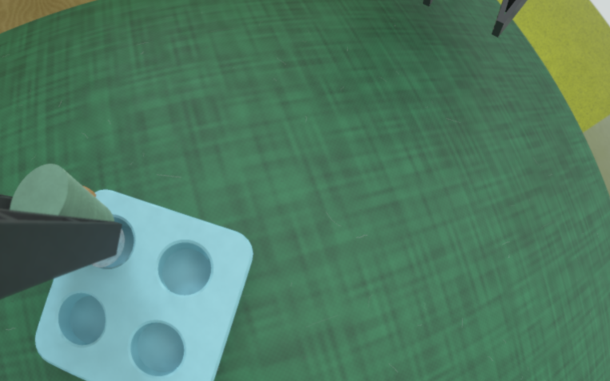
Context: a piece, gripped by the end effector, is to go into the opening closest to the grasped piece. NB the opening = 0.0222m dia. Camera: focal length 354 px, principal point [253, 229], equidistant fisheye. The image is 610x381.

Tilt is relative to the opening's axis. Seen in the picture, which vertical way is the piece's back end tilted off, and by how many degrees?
Up, 6°
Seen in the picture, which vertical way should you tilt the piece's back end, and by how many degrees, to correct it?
Down, 6°
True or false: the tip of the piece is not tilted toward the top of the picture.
True
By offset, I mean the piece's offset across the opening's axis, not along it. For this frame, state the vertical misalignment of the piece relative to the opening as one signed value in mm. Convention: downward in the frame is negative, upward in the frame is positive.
-2 mm
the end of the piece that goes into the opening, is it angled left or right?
right
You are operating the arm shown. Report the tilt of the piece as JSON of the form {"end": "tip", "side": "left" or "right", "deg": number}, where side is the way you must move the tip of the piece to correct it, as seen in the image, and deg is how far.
{"end": "tip", "side": "left", "deg": 14}
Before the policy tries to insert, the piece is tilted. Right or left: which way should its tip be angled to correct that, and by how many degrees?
Left, 14 degrees
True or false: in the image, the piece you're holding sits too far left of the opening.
True
